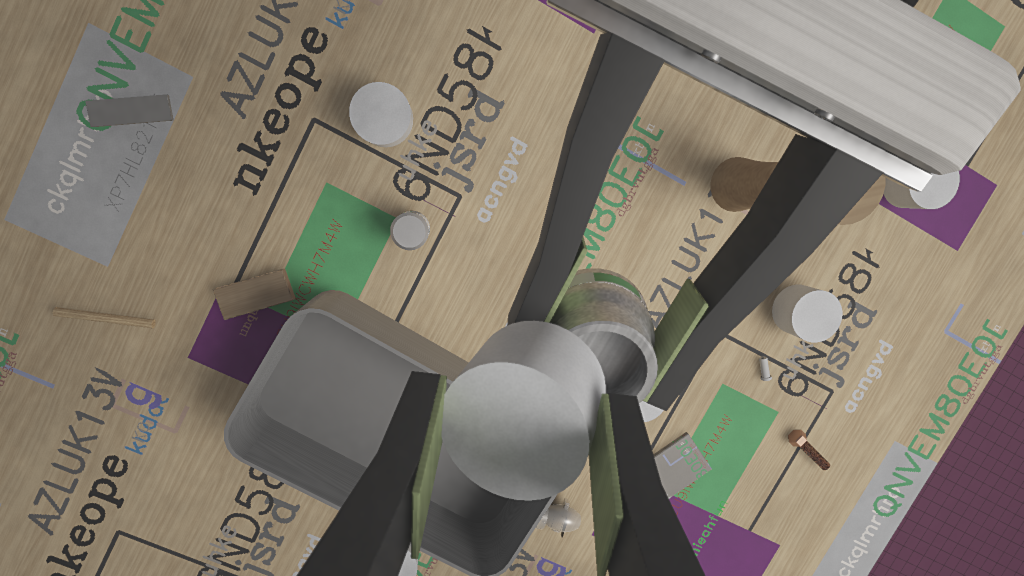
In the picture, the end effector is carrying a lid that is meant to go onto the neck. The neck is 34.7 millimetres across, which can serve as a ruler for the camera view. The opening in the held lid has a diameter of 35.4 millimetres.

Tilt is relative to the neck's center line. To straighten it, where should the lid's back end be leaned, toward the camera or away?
It should be leaned away from the camera.
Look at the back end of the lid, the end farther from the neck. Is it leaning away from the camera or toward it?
Toward it
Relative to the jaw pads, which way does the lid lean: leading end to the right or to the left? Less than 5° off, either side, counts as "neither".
Right
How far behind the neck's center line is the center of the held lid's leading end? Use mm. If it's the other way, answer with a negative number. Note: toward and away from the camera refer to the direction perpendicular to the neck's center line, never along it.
-2.5
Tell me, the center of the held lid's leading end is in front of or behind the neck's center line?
In front
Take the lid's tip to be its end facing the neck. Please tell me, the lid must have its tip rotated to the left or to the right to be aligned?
To the left.
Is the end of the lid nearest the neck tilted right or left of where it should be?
right
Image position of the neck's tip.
(600, 372)
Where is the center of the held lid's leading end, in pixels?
(538, 382)
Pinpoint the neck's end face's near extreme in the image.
(597, 324)
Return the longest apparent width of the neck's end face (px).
109
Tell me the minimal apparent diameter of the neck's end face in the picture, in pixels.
92
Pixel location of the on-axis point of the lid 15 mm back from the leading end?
(525, 407)
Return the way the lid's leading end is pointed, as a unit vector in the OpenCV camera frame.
[0.28, -0.31, 0.91]
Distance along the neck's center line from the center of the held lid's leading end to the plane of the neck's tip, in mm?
7.4 mm
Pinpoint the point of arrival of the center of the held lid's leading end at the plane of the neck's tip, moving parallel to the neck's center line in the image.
(538, 369)
